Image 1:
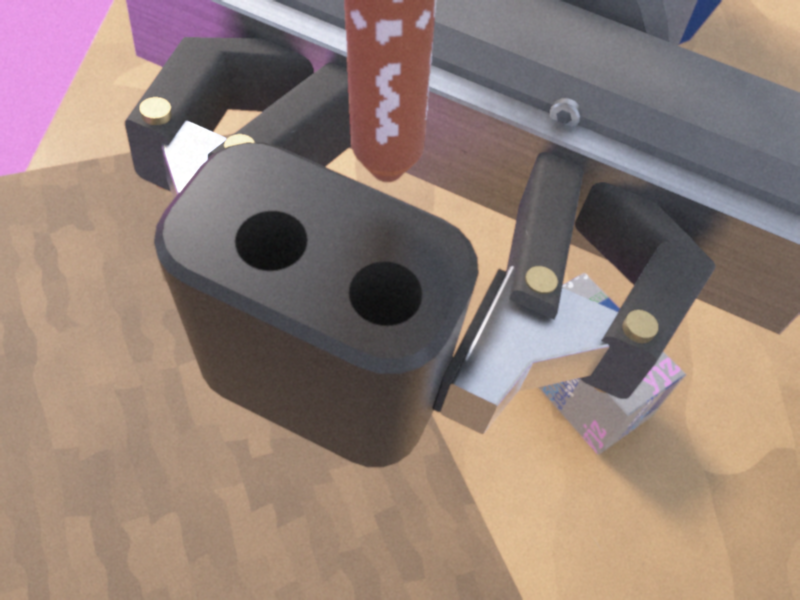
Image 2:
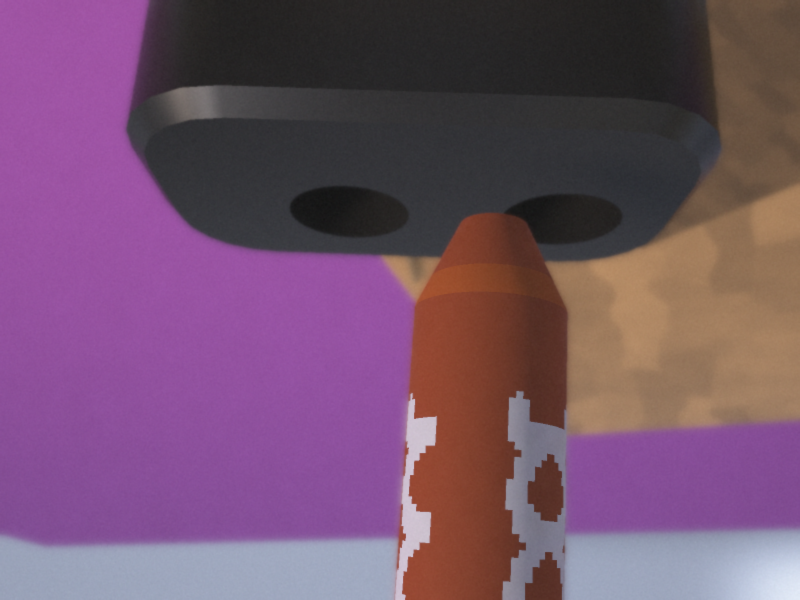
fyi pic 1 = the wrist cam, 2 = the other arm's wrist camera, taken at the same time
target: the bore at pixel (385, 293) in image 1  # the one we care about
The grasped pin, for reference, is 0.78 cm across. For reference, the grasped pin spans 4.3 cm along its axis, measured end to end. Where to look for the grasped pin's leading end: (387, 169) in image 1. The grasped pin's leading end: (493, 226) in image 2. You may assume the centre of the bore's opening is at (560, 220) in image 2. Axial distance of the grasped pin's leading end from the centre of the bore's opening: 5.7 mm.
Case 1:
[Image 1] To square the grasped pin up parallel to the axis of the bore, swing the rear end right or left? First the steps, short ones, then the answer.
Leading end at (387, 169)
20 mm back along its center line: (389, 34)
If it were straight, that would be at (400, 30)
The difference has a component of 10.1 px left
At about 11.18 px/mm, that's 10.1 / 11.18 = 0.9 mm
Its rear end leans asin(0.9 / 20) = 3° that way, so its leading end points right
Answer: right

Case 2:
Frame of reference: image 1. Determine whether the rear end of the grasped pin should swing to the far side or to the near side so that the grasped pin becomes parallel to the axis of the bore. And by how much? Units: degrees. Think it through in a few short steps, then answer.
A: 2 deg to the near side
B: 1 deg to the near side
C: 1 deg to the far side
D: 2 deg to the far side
If it were straight, the grasped pin would be seen about 38° from end-on
It's seen about 37° from end-on
Its rear end leans 38 - 37 = 1° to the near side, so its leading end points to the far side
Answer: C

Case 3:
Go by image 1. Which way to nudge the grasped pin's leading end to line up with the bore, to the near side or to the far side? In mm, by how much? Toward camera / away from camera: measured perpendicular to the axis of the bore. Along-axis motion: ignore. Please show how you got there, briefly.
Image 1: leading end at (387, 169), bore at (385, 293)
Image 2: leading end at (493, 226), bore at (560, 220)
Let g be the gap along the axis, d the offset away from image 1's camera, and s the offset to the right in image 1
s ≈ -1.2 mm
In image 1 it looks 13.7 mm out along the axis: 0.49 g + 0.87 d + 0.01 s = 13.7
In image 2 it looks 0.1 mm out along the axis: 0.91 g - 0.41 d - 0.07 s = 0.1
Solving: g = 5.7 mm, d = 12.6 mm
Answer: near side, 12.6 mm
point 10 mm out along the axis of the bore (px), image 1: (391, 244)
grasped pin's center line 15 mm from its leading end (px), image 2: (481, 520)
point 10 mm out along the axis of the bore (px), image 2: (564, 362)
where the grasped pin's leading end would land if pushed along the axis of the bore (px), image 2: (494, 131)
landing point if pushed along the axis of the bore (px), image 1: (384, 199)
